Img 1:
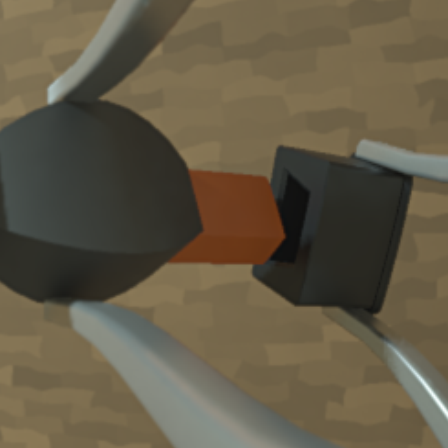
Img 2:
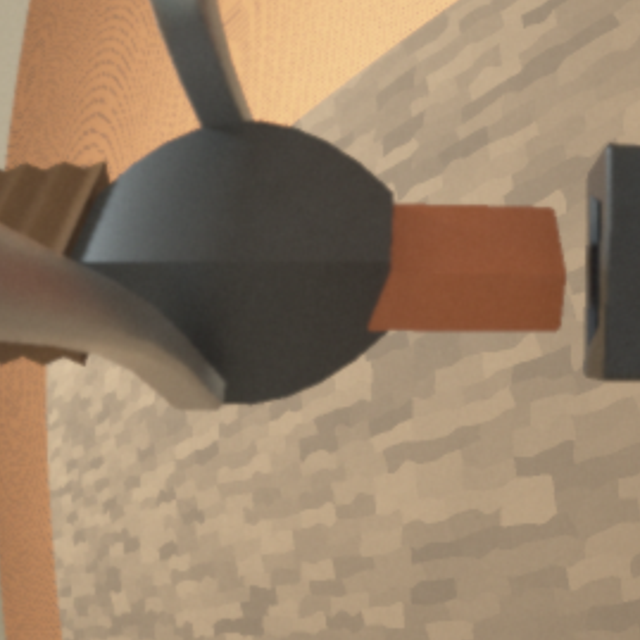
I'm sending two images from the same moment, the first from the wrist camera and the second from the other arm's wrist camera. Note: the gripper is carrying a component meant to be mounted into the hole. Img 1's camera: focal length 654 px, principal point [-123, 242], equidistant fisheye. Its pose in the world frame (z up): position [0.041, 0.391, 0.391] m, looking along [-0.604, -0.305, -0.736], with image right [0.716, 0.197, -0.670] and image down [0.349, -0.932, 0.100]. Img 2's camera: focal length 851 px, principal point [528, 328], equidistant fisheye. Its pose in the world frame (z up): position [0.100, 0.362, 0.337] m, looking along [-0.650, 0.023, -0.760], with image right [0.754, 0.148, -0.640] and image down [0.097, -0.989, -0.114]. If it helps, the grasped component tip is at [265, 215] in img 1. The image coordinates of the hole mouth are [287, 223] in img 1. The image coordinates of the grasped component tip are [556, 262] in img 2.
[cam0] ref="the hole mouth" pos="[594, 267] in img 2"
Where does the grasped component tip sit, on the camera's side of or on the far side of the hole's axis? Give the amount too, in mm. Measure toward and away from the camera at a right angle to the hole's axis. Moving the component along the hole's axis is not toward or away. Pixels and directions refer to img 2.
Far side, 2 mm

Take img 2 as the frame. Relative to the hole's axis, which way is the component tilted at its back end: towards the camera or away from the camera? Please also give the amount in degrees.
Towards, 4.2°

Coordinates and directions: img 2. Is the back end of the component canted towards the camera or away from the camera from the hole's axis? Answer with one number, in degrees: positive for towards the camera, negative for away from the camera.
4.2

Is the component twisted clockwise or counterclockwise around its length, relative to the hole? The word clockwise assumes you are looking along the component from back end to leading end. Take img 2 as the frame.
Counterclockwise

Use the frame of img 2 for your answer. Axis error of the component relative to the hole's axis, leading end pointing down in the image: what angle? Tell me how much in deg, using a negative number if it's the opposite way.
-0.8

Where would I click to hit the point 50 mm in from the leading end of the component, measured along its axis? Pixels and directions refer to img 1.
[58, 205]

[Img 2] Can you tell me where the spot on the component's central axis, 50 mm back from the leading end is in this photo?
[202, 259]

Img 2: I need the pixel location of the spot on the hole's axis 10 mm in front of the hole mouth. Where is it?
[523, 264]

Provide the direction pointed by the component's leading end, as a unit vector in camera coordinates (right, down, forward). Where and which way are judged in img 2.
[0.99, 0.01, 0.14]

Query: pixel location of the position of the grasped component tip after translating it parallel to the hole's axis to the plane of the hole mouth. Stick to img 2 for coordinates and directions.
[592, 263]

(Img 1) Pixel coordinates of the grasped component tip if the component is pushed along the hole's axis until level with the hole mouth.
[283, 217]
